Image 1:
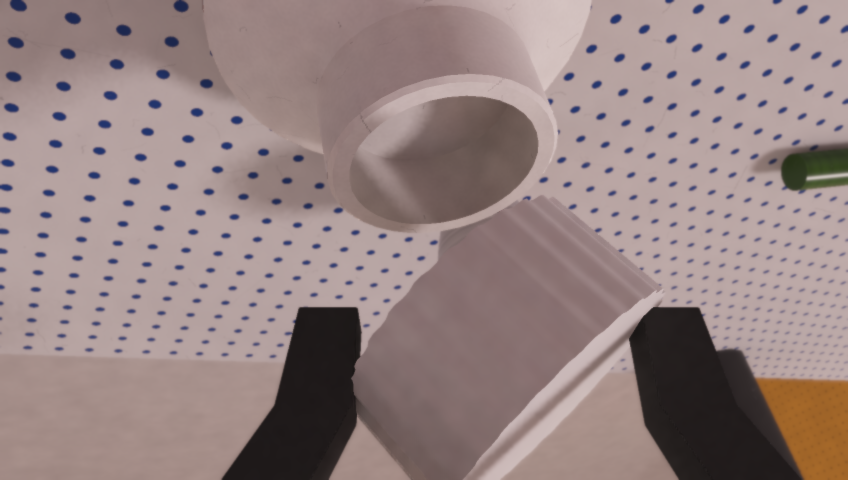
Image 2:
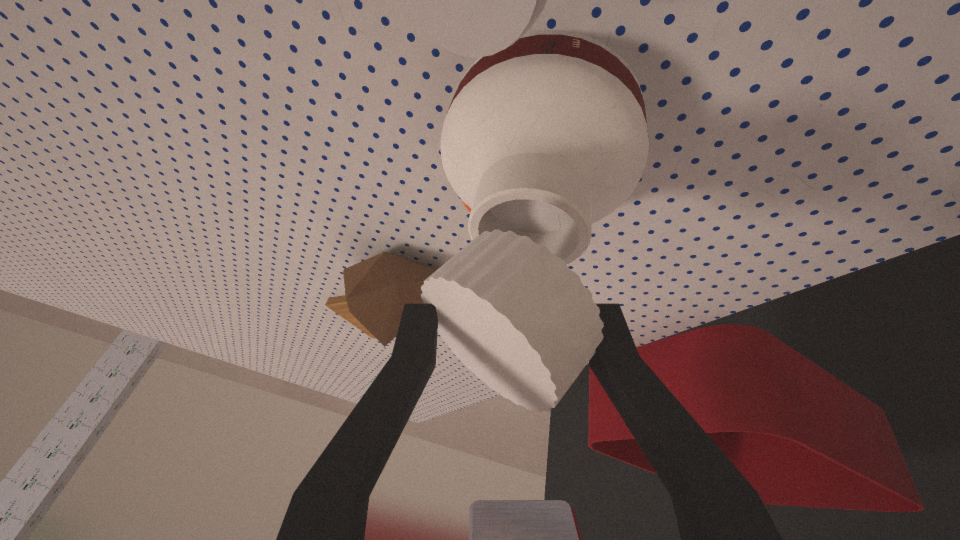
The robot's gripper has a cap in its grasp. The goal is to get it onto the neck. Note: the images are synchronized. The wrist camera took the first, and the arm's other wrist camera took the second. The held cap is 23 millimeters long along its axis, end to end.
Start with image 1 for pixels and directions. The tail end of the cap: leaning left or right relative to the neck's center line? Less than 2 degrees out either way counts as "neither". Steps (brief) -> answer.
Leading end at [460, 309]
20 mm back along its center line: [544, 392]
If it were straight, that would be at [488, 418]
The difference has a component of 61.4 px right
At about 6.23 px/mm, that's 61.4 / 6.23 = 9.9 mm
Its tail end leans asin(9.9 / 20) = 30° that way, so its leading end points left
Final answer: Right
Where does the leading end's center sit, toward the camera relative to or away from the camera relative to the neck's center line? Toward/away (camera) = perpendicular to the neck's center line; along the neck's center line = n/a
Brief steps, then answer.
Image 1: leading end at [460, 309], neck at [445, 166]
Image 2: leading end at [529, 296], neck at [527, 236]
Let g be the gap along the axis, d the offset away from image 1's camera, and s the offset to the right in image 1
s ≈ -3.9 mm
In image 1 it looks 24.5 mm out along the axis: 0.78 g + 0.62 d + 0.01 s = 24.5
In image 2 it looks 18.7 mm out along the axis: 0.76 g - 0.65 d + 0.1 s = 18.7
Solving: g = 28.4 mm, d = 3.8 mm
Final answer: Away
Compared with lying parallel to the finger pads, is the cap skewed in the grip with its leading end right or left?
Left
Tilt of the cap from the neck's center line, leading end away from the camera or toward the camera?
Toward
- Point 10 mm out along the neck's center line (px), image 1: [456, 208]
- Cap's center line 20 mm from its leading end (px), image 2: [488, 340]
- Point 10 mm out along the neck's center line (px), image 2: [524, 257]
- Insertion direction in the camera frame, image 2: [0.19, -0.80, 0.57]
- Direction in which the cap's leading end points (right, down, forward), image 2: [0.66, -0.59, 0.46]
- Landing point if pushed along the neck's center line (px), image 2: [537, 229]
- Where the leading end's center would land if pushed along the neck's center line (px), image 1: [428, 183]
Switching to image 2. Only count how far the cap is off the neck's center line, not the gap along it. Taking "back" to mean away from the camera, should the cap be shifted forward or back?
back
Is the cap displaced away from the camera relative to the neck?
No
